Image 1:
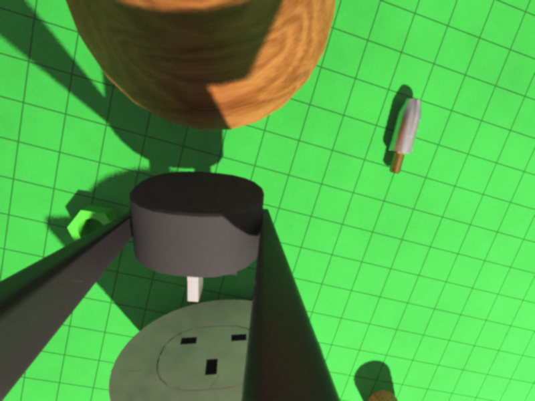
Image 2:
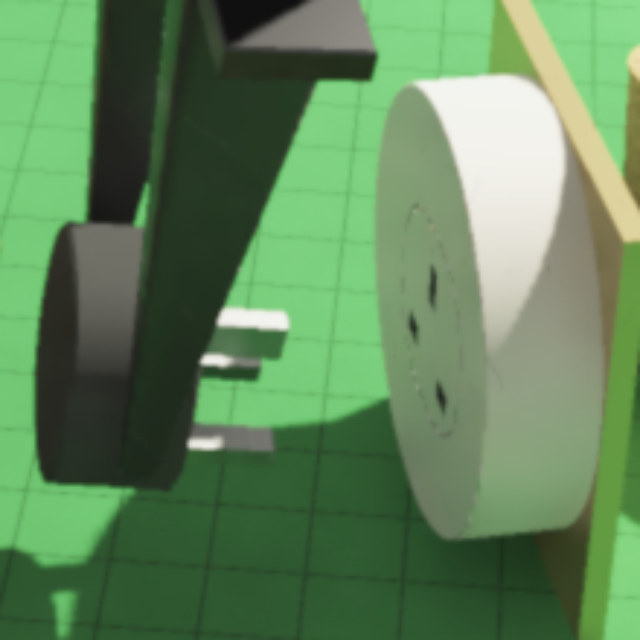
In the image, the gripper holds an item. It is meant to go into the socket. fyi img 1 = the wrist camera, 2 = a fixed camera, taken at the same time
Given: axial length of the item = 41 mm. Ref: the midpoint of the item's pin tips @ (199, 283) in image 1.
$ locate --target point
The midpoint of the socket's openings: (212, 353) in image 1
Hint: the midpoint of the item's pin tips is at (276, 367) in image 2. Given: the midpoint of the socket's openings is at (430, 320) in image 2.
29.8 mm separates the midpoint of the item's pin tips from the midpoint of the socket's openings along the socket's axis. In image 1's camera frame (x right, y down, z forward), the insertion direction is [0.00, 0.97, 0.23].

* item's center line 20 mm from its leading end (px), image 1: (200, 240)
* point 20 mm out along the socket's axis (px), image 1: (210, 310)
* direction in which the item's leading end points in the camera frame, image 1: [-0.08, 0.93, 0.36]
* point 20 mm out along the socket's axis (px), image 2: (324, 330)
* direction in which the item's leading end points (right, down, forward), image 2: [0.96, 0.09, 0.27]
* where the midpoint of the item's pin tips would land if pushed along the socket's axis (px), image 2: (434, 352)
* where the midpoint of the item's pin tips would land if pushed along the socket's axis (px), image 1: (203, 347)

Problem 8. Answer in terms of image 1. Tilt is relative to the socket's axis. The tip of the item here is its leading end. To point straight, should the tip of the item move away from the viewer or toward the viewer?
toward

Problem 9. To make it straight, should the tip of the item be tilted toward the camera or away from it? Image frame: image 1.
The tip should be tilted 9° toward the camera.

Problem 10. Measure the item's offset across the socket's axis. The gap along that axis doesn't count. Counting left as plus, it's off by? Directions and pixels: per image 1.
4 mm

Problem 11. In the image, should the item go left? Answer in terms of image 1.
No

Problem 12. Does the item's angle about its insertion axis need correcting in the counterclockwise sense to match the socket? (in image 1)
Yes.

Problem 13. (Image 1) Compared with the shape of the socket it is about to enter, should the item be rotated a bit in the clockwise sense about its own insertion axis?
No

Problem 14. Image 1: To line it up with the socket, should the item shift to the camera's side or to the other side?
the camera's side

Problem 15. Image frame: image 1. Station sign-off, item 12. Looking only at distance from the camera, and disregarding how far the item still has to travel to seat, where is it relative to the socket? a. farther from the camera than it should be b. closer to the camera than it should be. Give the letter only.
a
